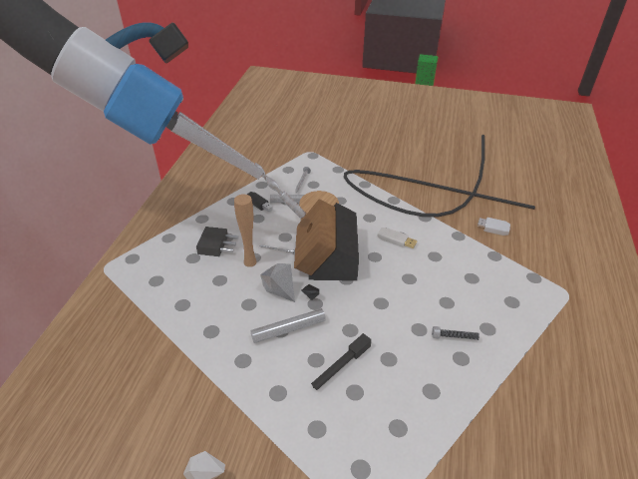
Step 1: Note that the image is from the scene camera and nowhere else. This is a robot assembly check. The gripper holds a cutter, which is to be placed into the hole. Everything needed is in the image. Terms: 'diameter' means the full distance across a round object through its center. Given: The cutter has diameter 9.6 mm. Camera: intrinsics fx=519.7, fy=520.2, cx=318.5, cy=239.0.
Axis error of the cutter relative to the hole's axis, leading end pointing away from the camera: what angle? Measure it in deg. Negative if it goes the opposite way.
0

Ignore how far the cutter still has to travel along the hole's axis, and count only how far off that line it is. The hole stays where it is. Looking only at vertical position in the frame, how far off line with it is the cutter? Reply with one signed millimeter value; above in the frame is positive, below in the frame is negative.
+9.4 mm

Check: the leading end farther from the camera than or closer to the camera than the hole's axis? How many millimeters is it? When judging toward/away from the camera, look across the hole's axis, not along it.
Hard to tell from this view: probably between 8.0 mm closer and 7.0 mm farther. I'd look again from closer, or from another side.

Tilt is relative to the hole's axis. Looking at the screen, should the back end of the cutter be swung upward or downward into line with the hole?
downward

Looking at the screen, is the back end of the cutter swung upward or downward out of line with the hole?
upward

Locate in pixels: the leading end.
[303, 216]

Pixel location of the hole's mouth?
[309, 227]

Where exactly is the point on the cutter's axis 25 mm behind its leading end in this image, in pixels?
[288, 201]

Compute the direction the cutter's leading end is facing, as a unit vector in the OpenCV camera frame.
[0.66, 0.67, 0.34]

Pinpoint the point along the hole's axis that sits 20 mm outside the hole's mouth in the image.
[294, 220]

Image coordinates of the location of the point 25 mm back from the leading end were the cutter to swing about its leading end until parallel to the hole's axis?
[284, 206]

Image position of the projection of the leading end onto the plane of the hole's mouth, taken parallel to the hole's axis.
[311, 220]
